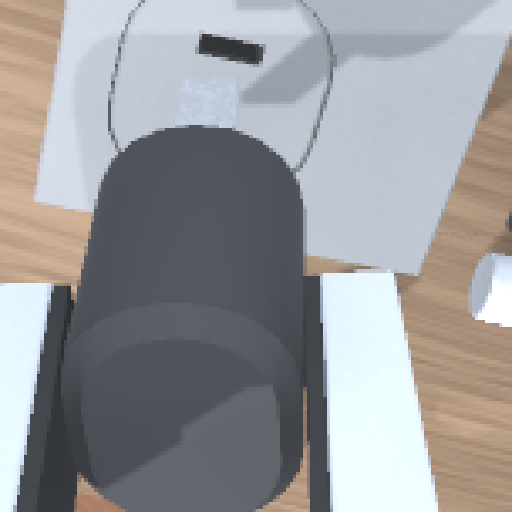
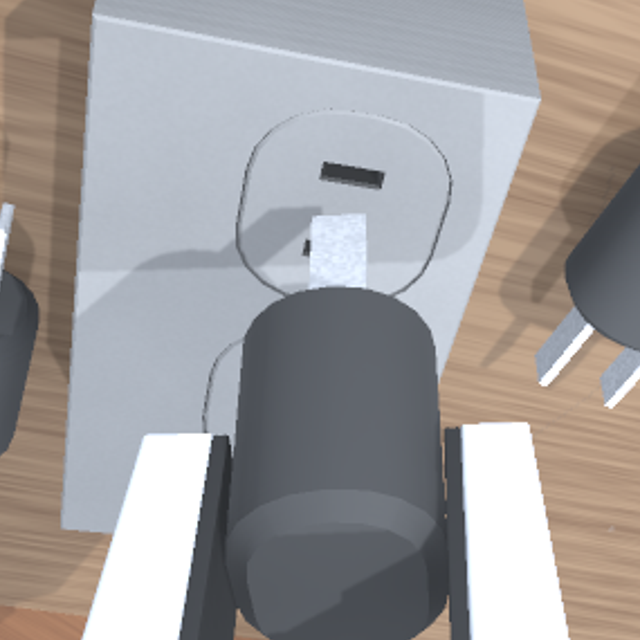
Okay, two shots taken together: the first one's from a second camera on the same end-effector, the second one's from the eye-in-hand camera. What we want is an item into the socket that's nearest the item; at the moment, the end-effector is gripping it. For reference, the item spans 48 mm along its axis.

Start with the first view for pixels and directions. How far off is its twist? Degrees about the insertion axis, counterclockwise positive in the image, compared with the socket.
+15.3

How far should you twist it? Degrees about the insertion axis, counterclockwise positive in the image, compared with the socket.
-15.3

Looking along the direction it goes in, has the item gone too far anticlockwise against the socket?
Yes
